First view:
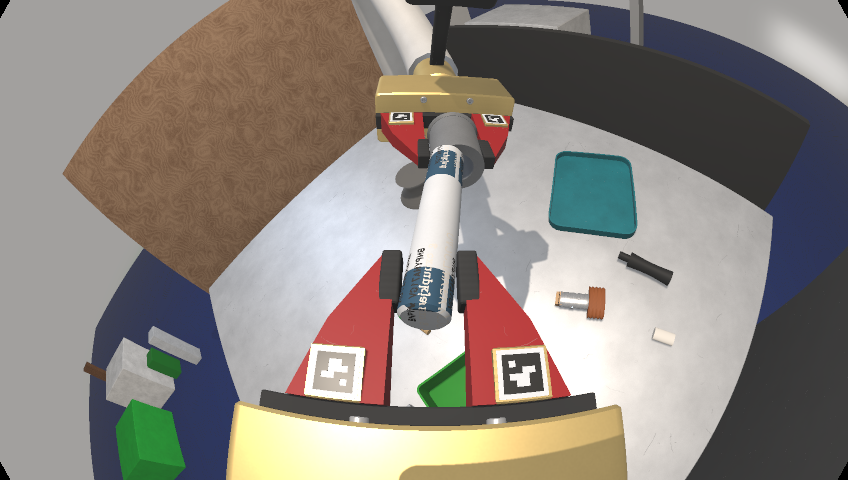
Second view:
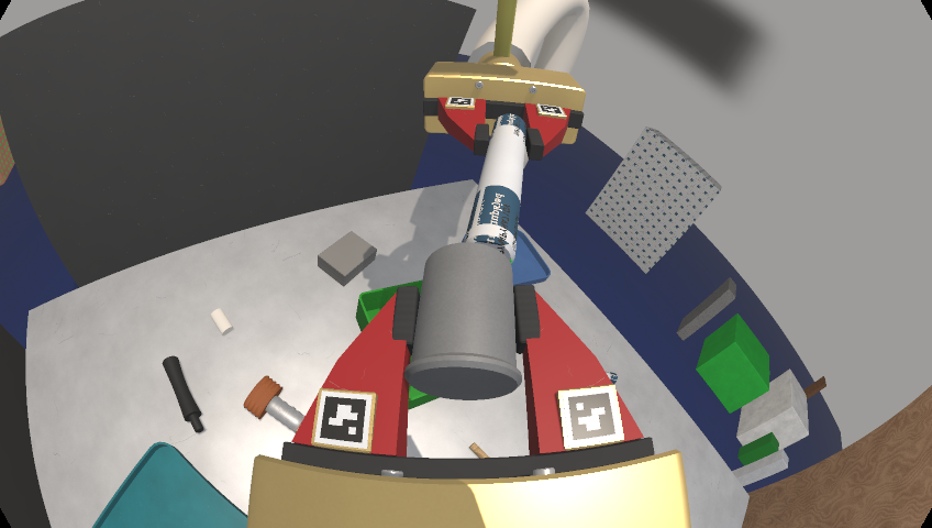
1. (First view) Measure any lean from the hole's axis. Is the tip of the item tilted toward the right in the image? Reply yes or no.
yes

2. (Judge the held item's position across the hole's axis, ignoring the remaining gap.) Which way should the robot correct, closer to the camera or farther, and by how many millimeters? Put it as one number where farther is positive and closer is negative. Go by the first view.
+8.4 mm

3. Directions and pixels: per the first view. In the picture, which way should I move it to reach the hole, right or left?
right

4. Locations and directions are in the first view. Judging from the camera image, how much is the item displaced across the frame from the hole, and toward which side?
5.0 mm toward the left
